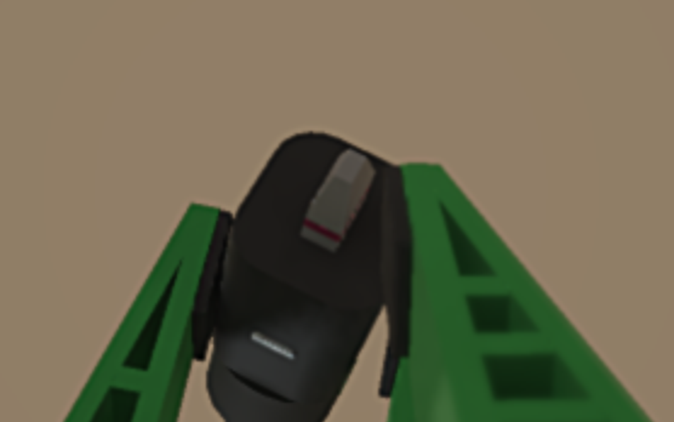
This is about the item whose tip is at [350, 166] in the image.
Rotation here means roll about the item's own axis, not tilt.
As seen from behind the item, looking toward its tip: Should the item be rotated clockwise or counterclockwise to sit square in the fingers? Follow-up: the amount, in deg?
14 deg clockwise

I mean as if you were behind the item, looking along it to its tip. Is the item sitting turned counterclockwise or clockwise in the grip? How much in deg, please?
14 deg counterclockwise

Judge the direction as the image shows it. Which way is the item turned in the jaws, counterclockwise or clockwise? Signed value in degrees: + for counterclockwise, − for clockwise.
-14
